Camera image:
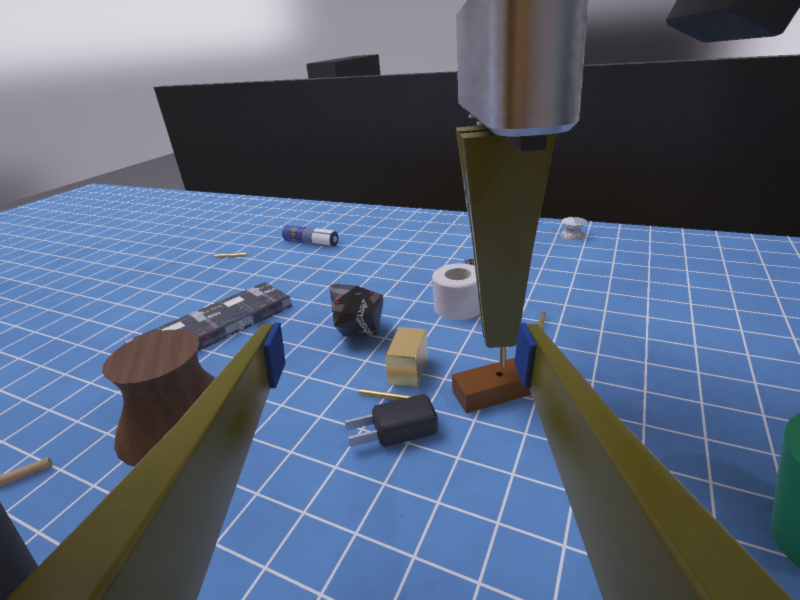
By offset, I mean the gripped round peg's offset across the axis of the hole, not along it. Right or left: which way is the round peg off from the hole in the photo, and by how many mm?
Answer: Right, 2 mm

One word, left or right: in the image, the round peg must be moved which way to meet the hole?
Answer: left
